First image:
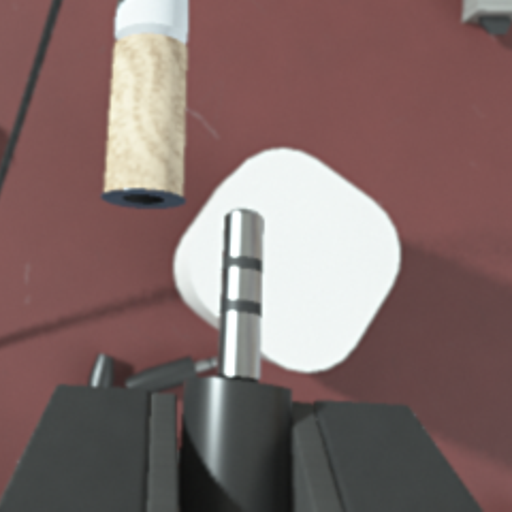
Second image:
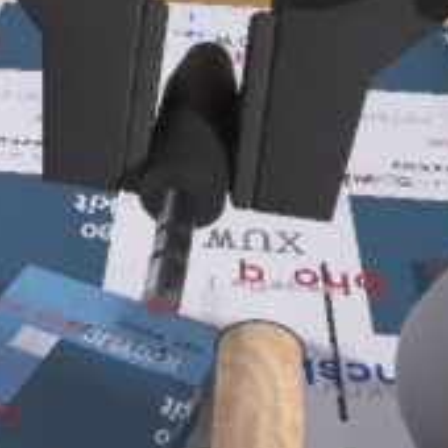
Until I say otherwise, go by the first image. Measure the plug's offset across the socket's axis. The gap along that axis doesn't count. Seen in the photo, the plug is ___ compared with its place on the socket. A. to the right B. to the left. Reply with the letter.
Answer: A

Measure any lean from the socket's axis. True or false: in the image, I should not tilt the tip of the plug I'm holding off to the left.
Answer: False

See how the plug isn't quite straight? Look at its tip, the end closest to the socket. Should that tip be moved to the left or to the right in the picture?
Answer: Left

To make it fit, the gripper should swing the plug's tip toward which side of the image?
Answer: Left

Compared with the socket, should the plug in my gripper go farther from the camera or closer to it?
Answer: It should go farther from the camera.

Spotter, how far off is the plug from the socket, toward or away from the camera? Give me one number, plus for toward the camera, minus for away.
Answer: +1.9 mm

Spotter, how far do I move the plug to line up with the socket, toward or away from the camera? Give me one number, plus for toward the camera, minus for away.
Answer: -1.9 mm

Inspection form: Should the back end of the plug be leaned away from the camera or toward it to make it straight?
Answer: The back end should be leaned 2° away from the camera.

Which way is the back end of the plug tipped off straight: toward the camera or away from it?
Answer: The back end is tipped toward the camera.
